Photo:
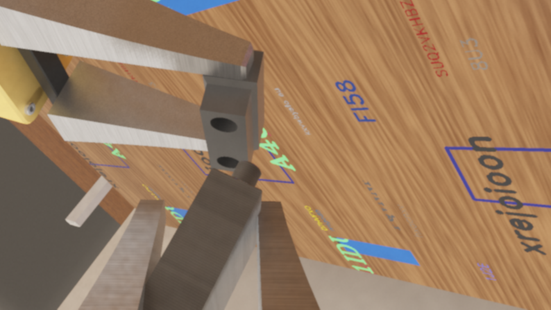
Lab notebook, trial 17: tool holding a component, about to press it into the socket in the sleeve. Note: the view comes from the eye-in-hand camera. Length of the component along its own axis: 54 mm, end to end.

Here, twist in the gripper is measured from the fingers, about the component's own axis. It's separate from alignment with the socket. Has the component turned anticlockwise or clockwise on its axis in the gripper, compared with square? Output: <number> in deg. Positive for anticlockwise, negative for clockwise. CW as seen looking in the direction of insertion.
0
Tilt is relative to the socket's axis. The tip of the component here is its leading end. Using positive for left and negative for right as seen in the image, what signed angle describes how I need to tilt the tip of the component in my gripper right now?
15°
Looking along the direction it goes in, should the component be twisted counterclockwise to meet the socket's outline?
Yes.
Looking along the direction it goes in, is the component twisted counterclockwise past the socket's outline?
No.
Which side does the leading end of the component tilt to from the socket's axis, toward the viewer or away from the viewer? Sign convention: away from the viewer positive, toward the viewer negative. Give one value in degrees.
-2
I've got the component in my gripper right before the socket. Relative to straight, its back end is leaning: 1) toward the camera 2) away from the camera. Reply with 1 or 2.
2
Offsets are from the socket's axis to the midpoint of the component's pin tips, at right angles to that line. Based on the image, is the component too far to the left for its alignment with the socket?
No
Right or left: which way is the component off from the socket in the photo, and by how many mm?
Right, 9.6 mm
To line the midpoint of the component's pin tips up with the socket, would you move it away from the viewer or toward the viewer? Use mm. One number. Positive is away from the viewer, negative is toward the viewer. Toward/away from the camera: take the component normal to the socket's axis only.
1.3
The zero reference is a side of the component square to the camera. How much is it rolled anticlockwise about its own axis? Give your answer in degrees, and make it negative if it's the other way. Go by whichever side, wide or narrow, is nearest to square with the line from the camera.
10
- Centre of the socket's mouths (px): (226, 144)
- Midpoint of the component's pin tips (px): (250, 184)
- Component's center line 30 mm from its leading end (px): (202, 274)
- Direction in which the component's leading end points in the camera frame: [0.45, -0.78, 0.44]
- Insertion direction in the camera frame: [0.20, -0.84, 0.50]
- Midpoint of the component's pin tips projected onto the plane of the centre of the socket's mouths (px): (256, 149)
